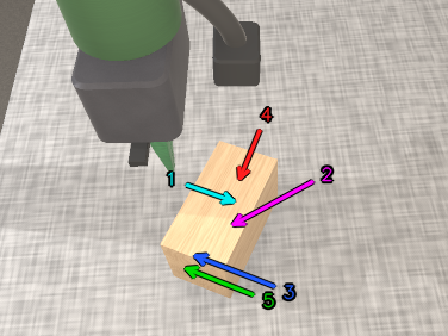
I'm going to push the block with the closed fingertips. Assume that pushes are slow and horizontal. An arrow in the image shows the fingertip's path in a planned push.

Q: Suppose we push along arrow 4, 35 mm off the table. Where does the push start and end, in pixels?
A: From (259, 130) to (240, 178)

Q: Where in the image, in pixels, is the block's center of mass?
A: (224, 218)

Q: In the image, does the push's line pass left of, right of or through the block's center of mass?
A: Through it

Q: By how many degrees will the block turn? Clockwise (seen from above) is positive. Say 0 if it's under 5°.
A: 0
